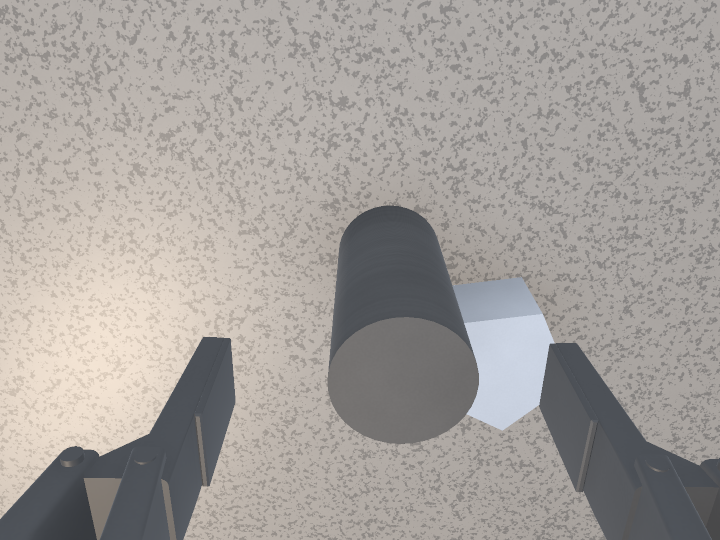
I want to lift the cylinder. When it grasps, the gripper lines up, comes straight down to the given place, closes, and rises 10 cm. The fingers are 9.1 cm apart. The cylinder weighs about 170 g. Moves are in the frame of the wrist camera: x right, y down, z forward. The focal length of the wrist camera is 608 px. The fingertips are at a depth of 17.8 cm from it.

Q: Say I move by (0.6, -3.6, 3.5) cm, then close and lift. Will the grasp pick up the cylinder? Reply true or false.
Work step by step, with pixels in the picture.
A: Open fingertips: (272, 252) and (531, 256)
Their height above the table: 6.7 cm
Way in: clear.
The fingers overlap it by 3.8 cm from their tips.
They meet a corner or a slope.
That's too steep for friction to hold.
Answer: false

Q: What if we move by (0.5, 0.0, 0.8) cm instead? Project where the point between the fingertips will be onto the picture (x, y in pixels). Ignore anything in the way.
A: (403, 368)

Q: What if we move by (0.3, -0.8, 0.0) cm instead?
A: (399, 345)
